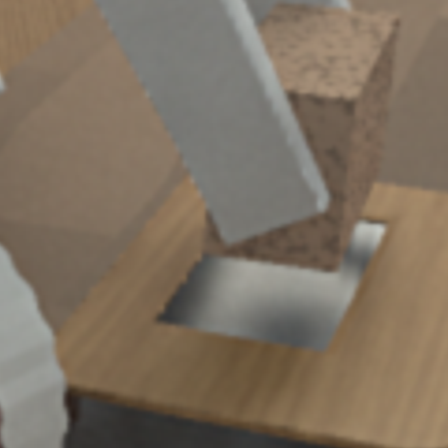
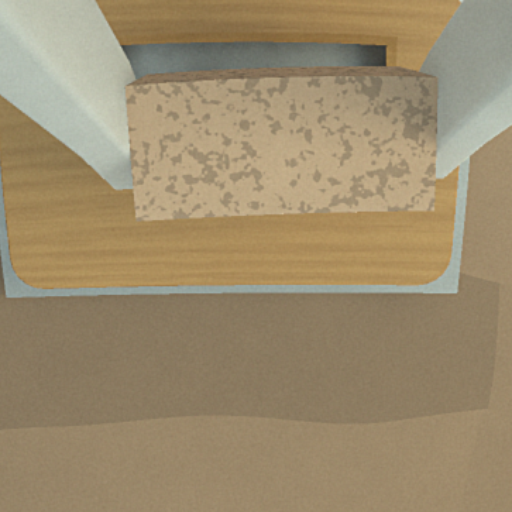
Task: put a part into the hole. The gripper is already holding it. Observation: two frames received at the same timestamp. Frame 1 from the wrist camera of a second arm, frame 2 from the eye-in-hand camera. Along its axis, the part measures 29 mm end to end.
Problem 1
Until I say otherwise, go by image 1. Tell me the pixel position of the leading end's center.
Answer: (297, 208)
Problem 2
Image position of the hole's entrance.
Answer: (279, 264)
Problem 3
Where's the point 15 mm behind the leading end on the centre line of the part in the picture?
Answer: (305, 127)
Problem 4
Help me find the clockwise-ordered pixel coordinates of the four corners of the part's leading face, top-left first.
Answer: (265, 153), (380, 167), (336, 273), (202, 254)
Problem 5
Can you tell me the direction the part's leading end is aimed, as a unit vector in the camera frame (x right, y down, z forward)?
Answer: [0.00, 0.86, 0.51]
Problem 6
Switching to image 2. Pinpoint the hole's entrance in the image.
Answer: (251, 111)
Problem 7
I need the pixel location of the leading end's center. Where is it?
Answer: (276, 123)
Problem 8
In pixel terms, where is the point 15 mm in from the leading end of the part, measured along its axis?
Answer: (280, 134)
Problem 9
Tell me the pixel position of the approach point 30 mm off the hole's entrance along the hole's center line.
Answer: (253, 130)
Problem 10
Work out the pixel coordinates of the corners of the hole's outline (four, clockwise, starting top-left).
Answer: (114, 45), (387, 45), (381, 180), (119, 181)
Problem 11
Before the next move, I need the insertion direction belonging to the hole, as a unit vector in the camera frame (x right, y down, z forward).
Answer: [-0.03, -0.45, 0.89]
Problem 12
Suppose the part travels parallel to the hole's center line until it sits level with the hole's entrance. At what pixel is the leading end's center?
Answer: (274, 117)
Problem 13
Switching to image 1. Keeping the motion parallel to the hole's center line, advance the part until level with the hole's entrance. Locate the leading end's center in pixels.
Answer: (293, 255)
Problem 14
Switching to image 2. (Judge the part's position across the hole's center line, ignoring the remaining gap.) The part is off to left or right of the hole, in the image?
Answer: Right
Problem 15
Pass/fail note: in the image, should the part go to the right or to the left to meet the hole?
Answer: To the left
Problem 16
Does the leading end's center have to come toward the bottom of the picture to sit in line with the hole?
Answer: No
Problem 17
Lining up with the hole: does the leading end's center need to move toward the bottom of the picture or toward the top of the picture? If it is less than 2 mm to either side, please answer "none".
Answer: none
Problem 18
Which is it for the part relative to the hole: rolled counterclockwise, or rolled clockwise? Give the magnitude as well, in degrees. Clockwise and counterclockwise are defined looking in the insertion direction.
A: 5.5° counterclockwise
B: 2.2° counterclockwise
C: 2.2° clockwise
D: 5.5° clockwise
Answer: B
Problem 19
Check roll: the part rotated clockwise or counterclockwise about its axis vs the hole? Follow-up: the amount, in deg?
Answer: Counterclockwise, 2.2°
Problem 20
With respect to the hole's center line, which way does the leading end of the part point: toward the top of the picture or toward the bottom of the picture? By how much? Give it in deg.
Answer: 0.0°
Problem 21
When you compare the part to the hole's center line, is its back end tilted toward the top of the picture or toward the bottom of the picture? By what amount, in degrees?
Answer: 0.0°
